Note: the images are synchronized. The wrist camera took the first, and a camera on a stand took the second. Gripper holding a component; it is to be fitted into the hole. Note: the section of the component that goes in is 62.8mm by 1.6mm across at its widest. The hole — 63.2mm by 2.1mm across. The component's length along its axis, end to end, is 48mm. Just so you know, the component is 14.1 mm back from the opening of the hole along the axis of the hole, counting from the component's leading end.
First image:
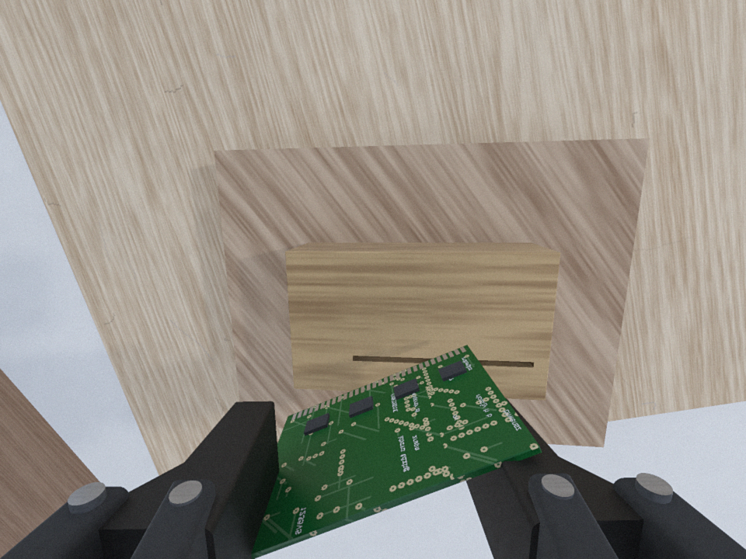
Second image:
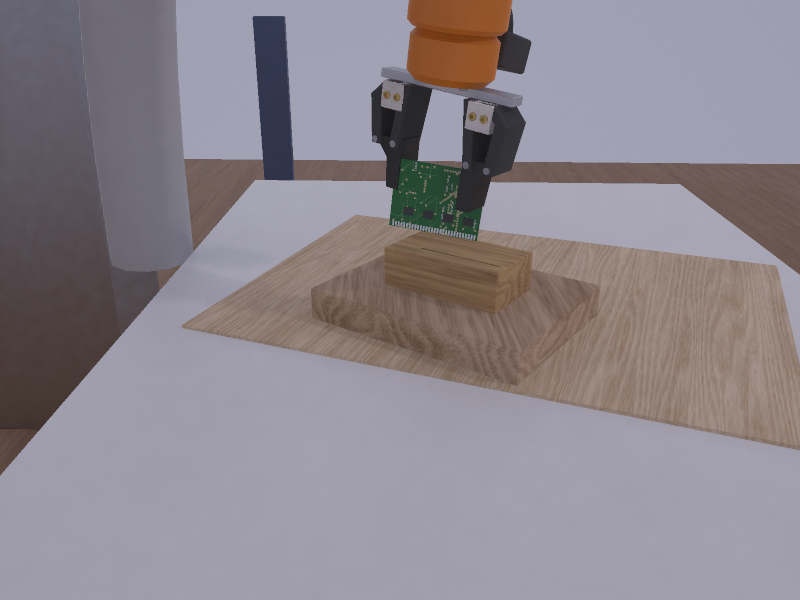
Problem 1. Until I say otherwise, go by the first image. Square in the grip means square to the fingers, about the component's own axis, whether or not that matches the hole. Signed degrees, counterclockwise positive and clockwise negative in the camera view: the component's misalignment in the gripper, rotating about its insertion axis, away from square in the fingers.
23°

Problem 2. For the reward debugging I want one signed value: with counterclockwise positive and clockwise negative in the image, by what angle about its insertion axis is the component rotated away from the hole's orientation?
23°

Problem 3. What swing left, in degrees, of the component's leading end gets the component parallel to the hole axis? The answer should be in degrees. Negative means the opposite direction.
-7

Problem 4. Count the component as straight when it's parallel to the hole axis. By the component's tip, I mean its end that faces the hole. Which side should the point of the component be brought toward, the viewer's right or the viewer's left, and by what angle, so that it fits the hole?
The viewer's right, 7°

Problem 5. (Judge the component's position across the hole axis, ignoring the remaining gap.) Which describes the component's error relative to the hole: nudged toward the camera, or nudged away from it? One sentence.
It's nudged away from the camera.
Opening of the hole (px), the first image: (440, 361)
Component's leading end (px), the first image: (376, 382)
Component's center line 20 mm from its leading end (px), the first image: (378, 419)
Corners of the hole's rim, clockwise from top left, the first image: (354, 355), (532, 362), (531, 367), (354, 360)
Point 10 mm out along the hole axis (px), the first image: (443, 374)
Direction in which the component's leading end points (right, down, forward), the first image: [-0.01, -0.20, 0.98]
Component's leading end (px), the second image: (432, 232)
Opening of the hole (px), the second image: (459, 257)
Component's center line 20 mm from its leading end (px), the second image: (436, 205)
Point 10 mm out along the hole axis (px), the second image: (460, 243)
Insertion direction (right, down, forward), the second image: [0.00, 0.92, 0.40]
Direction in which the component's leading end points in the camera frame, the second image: [-0.11, 0.89, 0.45]
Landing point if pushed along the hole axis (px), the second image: (432, 251)
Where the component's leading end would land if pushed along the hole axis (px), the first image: (380, 363)

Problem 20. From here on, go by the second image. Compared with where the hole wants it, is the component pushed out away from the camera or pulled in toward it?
Pushed out

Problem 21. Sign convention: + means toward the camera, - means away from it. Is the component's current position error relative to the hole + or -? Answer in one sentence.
The error is -.
